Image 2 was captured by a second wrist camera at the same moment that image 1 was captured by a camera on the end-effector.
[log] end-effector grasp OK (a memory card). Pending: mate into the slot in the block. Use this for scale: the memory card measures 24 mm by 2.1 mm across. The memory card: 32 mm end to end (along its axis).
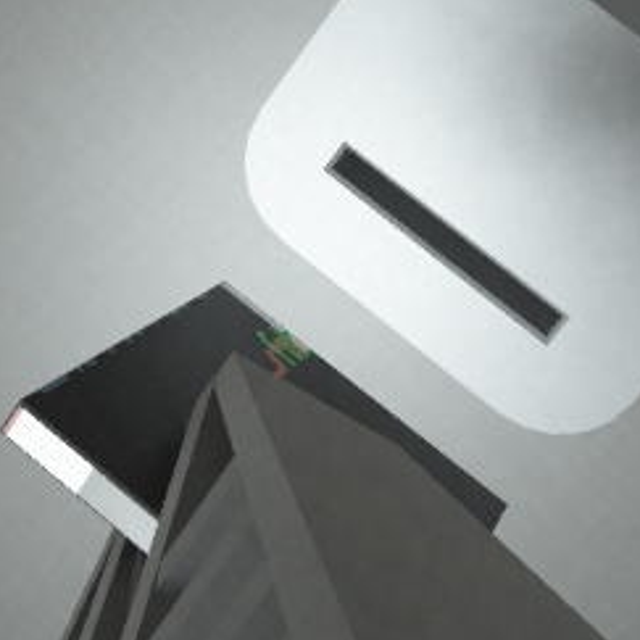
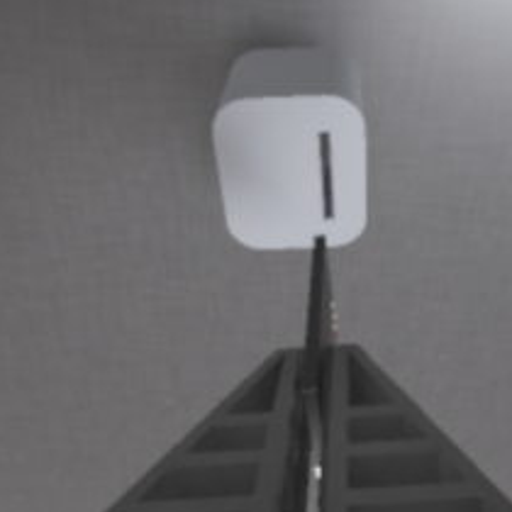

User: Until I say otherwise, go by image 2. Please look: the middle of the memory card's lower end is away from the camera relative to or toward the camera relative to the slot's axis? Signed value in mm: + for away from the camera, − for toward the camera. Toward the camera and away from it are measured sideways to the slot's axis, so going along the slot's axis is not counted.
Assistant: -1.7
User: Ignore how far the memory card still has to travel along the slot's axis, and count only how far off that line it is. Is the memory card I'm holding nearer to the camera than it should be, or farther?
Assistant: It's nearer than it should be.
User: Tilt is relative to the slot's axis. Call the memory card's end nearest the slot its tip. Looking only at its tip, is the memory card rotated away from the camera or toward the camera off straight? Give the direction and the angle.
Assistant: Toward the camera, 4°
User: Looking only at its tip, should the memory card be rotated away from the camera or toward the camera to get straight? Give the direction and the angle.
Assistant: Away from the camera, 4°
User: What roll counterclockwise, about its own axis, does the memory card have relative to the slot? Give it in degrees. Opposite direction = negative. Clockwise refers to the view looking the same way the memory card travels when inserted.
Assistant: 2
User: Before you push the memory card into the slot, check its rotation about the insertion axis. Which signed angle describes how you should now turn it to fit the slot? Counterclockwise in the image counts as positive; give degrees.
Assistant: -2°
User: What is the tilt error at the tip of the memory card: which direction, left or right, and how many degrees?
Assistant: Right, 2°
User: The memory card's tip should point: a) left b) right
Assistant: a
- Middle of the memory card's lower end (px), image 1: [355, 401]
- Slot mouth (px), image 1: [444, 242]
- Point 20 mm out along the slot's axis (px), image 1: [397, 304]
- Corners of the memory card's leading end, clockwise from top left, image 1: [225, 280], [508, 503], [490, 528], [208, 303]
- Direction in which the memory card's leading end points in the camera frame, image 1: [0.28, -0.02, 0.96]
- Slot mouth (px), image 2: [326, 178]
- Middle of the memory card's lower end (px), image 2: [325, 283]
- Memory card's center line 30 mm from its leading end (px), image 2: [317, 429]
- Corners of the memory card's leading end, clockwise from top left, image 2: [313, 234], [325, 233], [336, 327], [325, 327]
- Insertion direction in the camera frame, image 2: [-0.02, -0.54, 0.84]
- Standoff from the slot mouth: 40.2 mm
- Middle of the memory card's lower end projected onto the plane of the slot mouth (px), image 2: [325, 172]
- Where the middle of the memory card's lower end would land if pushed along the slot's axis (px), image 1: [460, 253]
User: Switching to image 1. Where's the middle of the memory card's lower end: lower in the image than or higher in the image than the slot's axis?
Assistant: Lower
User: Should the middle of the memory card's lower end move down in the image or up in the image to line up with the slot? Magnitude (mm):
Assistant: Up, 0.9 mm
